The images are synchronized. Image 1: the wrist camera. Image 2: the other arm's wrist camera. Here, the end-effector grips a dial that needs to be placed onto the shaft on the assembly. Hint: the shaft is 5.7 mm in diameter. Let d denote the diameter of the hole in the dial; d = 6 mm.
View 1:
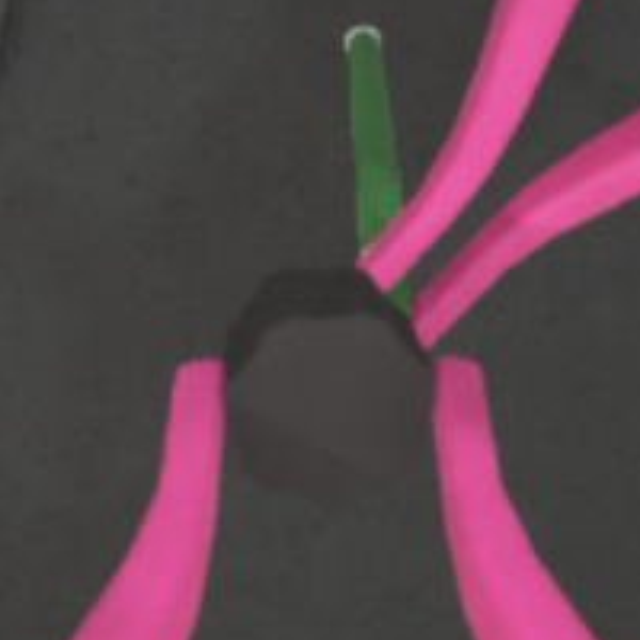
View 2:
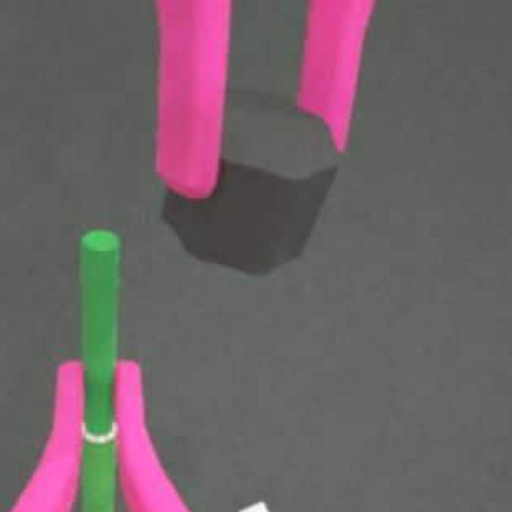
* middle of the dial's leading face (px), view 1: (320, 352)
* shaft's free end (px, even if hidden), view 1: (401, 439)
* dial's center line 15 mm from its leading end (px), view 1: (331, 410)
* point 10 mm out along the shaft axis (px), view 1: (405, 495)
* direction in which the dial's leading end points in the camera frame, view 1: [-0.06, -0.45, 0.89]
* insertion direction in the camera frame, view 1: [0.01, -0.64, 0.77]
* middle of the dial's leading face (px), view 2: (234, 223)
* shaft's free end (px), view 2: (100, 238)
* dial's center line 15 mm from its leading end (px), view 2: (262, 132)
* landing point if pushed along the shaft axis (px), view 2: (226, 274)
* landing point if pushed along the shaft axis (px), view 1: (320, 309)

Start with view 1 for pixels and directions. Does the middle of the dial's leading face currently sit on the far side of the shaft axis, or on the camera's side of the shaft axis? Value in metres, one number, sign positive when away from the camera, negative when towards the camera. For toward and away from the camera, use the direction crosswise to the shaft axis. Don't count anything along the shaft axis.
-0.0183

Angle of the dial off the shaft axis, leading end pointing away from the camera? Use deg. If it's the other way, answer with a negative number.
+13

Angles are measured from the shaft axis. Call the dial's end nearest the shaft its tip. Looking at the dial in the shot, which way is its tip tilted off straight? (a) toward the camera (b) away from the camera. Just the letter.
b

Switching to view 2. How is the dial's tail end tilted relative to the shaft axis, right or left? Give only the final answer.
right

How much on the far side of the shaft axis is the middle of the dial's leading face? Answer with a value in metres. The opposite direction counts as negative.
-0.0071

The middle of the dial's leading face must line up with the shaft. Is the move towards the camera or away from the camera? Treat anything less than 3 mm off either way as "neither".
away
